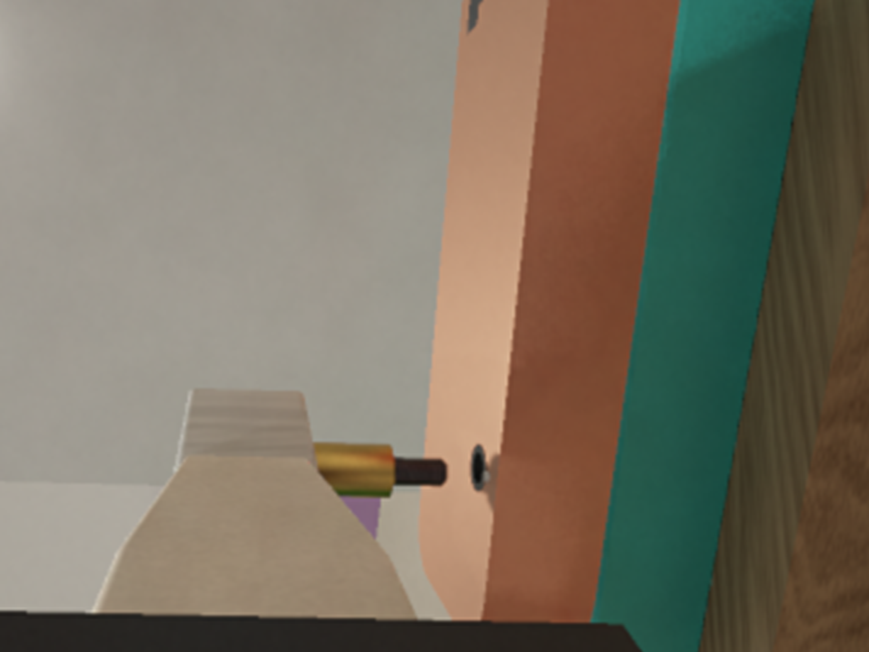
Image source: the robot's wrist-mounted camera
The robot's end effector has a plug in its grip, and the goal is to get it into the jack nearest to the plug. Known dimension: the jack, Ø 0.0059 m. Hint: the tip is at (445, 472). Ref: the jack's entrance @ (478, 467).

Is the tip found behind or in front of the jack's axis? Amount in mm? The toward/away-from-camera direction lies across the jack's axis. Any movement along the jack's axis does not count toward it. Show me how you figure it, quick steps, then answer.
Tip at (445, 472), jack at (478, 467)
Gap along the axis ≈ 4.8 mm
Pushed straight in, it lands at (470, 473)
Its miss has a component of 7.7 px away from the viewer
Scale that way ≈ 1.73 px/mm
Offset = 7.7 / 1.73 = 4.5 mm
So: 4.5 mm behind
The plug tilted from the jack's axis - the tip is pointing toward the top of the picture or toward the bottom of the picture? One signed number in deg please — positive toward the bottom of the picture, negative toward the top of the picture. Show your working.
Tip at (445, 472)
20 mm back along its center line: (342, 469)
If it were straight, that would be at (342, 469)
The difference has a component of 0.1 px toward the top of the picture
At about 5.21 px/mm, that's 0.1 / 5.21 = 0.0 mm
Its rear end leans asin(0.0 / 20) = 0° that way
So: 0
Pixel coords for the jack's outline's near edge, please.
(483, 468)
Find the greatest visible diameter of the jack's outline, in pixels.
31
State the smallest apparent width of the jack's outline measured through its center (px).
10
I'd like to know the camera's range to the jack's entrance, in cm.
14.1 cm
